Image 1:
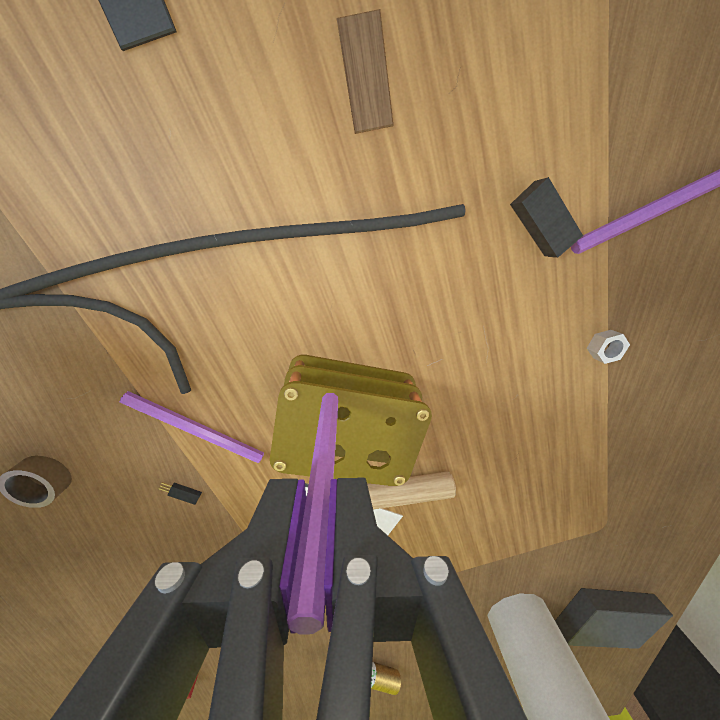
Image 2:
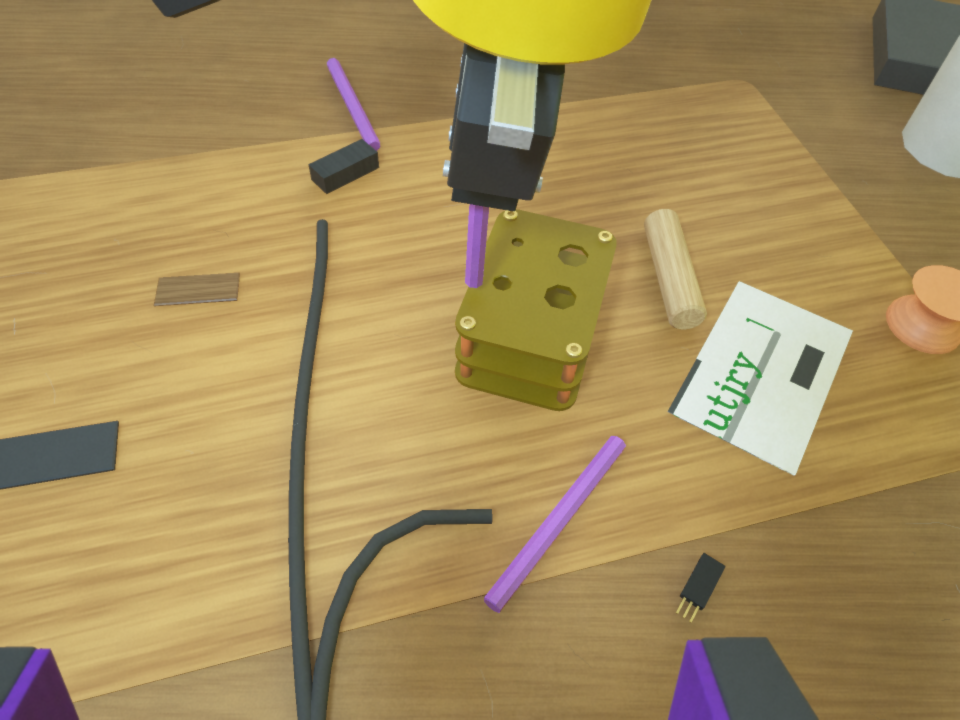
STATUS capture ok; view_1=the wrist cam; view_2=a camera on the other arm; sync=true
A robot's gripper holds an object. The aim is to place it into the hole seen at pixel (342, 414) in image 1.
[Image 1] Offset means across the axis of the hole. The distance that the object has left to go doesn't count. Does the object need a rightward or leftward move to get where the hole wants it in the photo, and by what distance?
Rightward, 5.5 mm
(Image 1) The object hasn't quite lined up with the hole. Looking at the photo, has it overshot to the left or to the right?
It has overshot to the left.
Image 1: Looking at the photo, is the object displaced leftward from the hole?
Yes
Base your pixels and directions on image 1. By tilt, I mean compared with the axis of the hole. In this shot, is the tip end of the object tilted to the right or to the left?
It's tilted to the right.
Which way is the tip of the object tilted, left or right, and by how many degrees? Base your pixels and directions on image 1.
Right, 2 degrees
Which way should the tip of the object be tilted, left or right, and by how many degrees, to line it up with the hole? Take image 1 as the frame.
Left, 2 degrees
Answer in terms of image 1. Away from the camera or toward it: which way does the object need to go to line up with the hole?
away
